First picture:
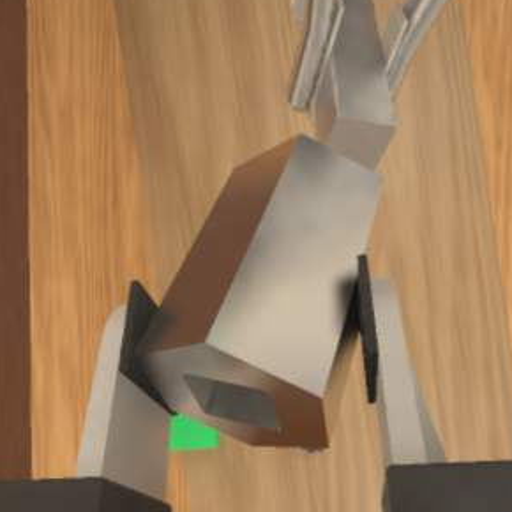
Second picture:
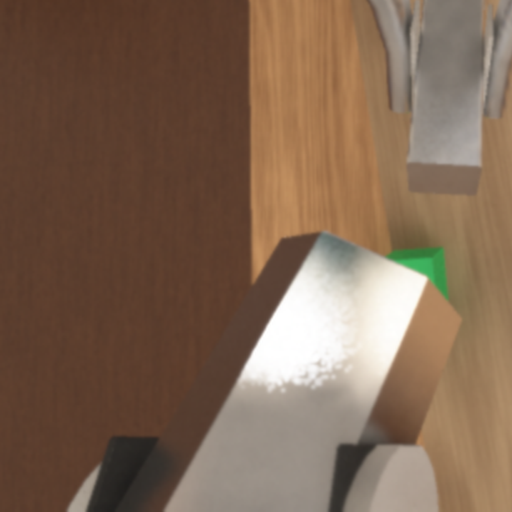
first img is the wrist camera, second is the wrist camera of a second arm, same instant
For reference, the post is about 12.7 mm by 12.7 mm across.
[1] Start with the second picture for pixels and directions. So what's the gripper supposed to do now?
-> Swing the held object's rear end 19° right, pivoting on its leading end. Turn it 23° clockwise, as seen from its rear end. Move the held object 10.4 mm right and 1.5 mm towards the camera. Then guide it straight on.
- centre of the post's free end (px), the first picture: (356, 146)
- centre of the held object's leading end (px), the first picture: (309, 207)
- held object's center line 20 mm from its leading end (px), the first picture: (278, 287)
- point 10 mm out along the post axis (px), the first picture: (360, 183)
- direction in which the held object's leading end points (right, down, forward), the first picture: [0.32, -0.80, 0.51]
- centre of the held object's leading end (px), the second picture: (372, 276)
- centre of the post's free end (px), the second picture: (443, 179)
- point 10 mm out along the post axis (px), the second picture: (440, 234)
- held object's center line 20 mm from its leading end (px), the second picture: (307, 410)
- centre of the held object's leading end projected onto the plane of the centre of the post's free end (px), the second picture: (384, 178)
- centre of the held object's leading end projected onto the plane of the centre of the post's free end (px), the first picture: (305, 142)

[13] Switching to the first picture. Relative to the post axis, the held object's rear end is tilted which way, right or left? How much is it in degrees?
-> 17° left

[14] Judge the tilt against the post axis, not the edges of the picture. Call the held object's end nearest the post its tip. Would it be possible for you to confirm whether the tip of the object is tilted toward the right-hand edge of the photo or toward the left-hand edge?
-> It is tilted toward the right-hand edge.

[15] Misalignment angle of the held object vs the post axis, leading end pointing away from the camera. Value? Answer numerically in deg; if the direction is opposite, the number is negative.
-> 9

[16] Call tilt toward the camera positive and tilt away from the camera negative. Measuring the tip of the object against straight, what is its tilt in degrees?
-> -9°
